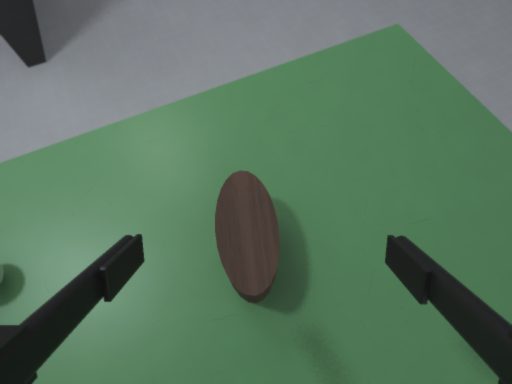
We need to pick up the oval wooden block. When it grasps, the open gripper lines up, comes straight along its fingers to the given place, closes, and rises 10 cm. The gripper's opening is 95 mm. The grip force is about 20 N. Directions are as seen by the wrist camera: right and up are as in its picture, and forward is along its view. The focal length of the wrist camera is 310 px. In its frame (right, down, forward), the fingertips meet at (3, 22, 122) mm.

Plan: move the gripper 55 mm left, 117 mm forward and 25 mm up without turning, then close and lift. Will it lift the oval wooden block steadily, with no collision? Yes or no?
No
